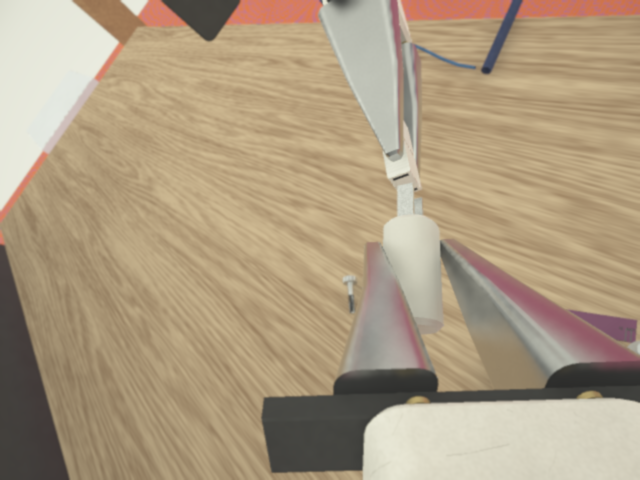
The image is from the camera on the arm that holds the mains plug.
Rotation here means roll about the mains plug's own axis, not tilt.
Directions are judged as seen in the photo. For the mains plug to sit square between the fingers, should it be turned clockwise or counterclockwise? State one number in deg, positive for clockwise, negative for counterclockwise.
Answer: 29
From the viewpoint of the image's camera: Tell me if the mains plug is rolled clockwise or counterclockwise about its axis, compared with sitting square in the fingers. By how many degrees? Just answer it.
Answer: counterclockwise, 29°
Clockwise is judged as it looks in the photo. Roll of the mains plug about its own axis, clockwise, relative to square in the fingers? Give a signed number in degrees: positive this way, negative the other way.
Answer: -29
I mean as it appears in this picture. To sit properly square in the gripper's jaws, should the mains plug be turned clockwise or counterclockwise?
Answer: clockwise
